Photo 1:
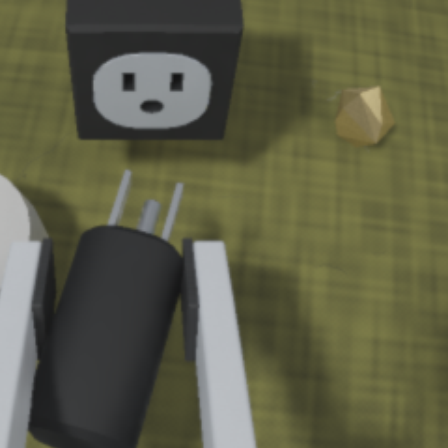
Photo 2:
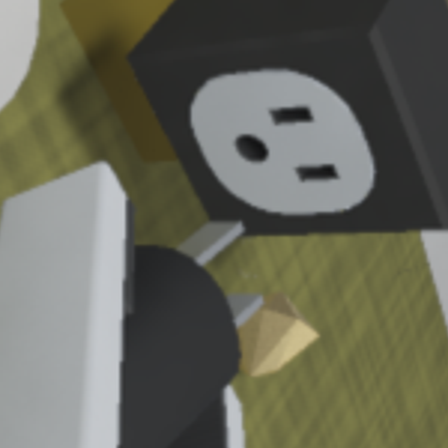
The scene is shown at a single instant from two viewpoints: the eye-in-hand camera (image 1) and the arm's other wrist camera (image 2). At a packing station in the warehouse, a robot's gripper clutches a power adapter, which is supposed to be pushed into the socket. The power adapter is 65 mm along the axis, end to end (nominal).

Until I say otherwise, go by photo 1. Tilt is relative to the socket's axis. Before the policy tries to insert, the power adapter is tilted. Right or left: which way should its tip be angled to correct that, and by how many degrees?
Left, 16 degrees
